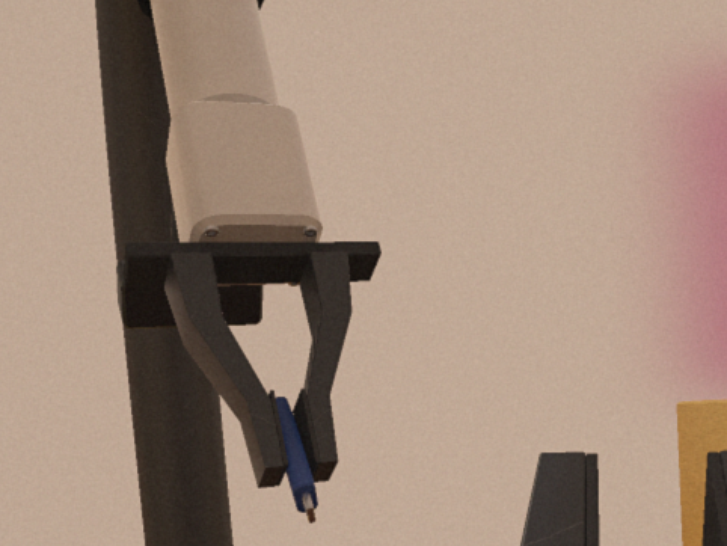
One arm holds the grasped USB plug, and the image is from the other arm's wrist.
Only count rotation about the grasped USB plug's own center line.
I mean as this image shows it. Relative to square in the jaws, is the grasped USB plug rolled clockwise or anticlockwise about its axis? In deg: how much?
anticlockwise, 13.1 degrees
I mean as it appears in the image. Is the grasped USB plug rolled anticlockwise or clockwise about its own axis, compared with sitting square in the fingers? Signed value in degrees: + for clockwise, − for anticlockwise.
-13.1
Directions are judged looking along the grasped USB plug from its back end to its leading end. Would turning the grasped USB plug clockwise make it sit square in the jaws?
no
